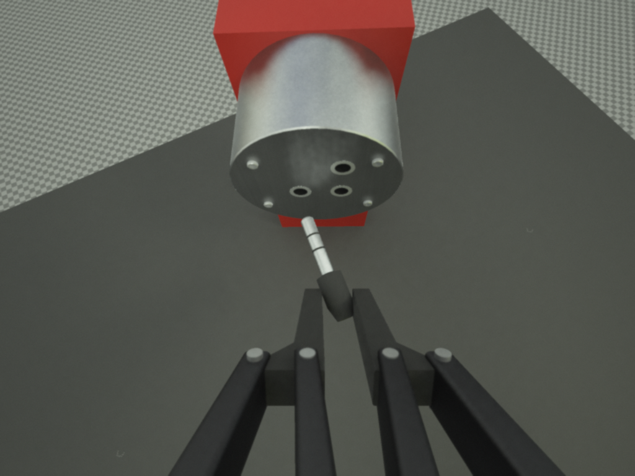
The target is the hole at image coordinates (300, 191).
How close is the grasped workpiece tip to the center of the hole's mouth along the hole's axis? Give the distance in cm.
1.01 cm

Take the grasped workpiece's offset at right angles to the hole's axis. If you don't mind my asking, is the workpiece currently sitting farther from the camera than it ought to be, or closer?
farther

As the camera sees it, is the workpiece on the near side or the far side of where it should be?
the far side

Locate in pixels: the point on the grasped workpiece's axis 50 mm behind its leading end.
[345, 317]

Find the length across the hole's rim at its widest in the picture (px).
14 px

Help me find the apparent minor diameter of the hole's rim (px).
7 px

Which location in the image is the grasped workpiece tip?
[306, 218]

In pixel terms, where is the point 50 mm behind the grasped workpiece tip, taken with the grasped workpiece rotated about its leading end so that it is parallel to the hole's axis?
[304, 325]

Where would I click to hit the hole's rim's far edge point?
[300, 195]

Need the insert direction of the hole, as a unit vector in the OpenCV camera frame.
[0.00, -0.93, 0.36]

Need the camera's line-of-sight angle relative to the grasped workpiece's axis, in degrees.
68°

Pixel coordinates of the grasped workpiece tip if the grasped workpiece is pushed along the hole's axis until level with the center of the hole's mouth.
[306, 200]

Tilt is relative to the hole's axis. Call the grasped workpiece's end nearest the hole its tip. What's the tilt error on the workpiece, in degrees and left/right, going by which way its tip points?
21° left

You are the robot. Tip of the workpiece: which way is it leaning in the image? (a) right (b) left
b

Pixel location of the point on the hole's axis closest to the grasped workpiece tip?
[299, 211]

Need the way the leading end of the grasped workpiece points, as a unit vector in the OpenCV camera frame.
[-0.35, -0.88, 0.31]
